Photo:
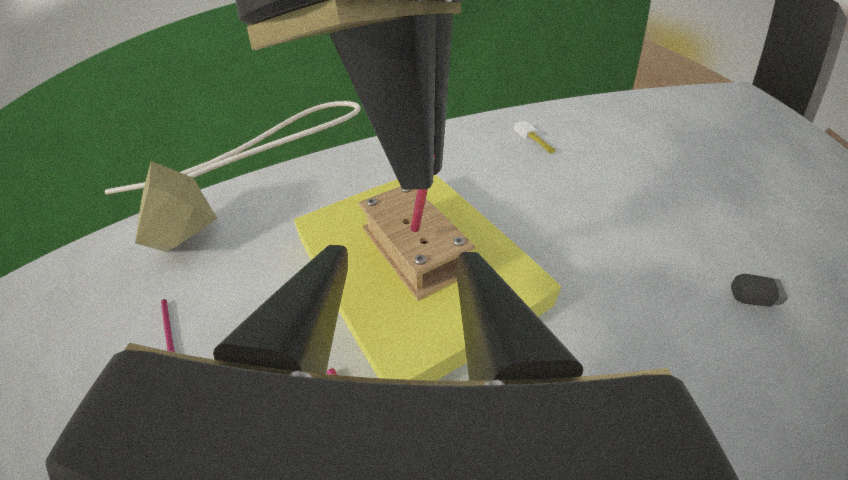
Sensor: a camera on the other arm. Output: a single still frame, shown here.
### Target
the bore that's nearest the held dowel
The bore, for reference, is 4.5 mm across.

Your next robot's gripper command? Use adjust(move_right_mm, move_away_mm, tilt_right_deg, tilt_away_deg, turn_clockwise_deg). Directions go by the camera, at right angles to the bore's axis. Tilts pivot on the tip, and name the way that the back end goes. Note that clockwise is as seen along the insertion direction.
adjust(4.1, -1.8, -8, 13, 0)
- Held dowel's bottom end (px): (415, 228)
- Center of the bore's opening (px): (424, 240)
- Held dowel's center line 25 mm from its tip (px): (421, 193)
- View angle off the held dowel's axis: 35°
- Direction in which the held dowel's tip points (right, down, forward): [-0.13, 0.54, 0.83]
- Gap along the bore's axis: 6.5 mm
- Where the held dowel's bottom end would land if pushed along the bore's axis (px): (415, 238)
